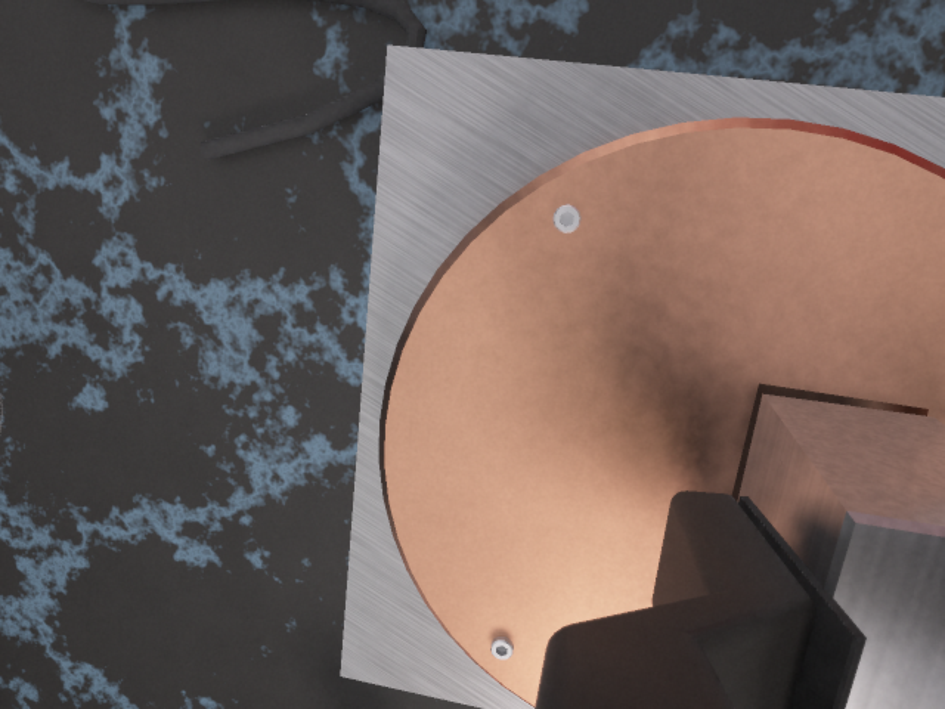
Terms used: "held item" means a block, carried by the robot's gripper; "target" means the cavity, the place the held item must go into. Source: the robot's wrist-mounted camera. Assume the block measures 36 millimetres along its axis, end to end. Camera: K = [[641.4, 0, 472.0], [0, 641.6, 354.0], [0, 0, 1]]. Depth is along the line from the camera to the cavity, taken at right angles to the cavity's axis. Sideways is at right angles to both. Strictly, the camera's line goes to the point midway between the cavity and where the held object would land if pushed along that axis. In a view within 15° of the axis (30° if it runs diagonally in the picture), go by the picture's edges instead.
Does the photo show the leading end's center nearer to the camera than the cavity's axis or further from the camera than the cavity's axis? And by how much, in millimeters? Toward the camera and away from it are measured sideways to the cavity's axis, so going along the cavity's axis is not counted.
0.2 mm further

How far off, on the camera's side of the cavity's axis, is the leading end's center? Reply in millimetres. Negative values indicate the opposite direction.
-0.2

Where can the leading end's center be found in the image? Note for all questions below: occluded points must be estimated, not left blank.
[813, 518]

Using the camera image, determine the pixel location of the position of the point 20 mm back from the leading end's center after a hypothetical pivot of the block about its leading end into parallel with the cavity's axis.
[868, 595]

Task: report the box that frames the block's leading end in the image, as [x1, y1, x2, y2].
[716, 397, 924, 631]

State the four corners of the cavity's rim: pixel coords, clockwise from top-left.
[758, 383], [929, 409], [856, 635], [704, 606]

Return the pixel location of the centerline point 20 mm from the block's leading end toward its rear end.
[862, 600]

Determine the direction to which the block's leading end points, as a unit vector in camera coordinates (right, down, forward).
[0.19, -0.28, 0.94]

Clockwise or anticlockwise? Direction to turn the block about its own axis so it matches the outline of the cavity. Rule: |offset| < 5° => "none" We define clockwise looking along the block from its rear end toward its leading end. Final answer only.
none

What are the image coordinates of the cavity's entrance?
[809, 514]

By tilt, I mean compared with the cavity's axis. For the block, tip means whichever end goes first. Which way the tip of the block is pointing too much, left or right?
It points too much to the right.

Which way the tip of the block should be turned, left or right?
It should be turned to the left.

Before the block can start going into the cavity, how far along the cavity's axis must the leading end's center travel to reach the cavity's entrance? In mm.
1.2 mm

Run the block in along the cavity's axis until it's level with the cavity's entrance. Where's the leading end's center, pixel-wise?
[810, 515]

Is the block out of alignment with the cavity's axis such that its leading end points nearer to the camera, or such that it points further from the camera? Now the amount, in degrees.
1° nearer
